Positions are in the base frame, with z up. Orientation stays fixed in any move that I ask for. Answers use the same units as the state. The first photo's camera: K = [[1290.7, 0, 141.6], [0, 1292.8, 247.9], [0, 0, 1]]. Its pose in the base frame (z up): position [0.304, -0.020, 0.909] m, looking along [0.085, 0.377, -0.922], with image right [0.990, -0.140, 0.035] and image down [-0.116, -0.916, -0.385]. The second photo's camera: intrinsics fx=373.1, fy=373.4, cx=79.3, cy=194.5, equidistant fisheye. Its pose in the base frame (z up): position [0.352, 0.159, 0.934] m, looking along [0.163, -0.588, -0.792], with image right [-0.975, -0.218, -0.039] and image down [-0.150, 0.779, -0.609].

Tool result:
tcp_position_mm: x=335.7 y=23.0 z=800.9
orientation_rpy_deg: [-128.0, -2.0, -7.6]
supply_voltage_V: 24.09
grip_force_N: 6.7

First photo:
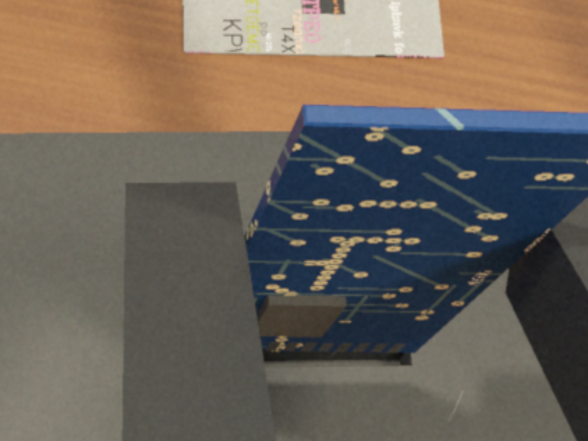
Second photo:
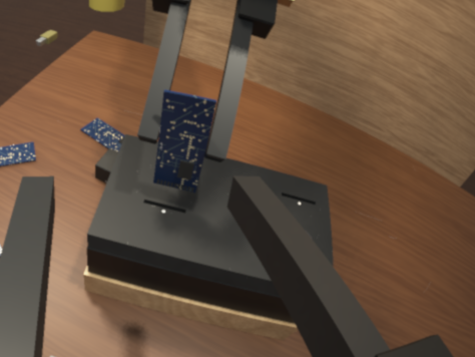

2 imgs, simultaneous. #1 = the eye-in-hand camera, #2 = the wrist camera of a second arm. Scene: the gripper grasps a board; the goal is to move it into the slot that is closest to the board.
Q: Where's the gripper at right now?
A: x=335.7 y=23.0 z=800.9
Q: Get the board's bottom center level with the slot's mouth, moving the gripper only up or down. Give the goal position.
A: x=335.7 y=23.0 z=785.9
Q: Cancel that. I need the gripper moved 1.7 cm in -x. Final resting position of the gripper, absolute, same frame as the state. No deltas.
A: x=318.7 y=23.0 z=800.9
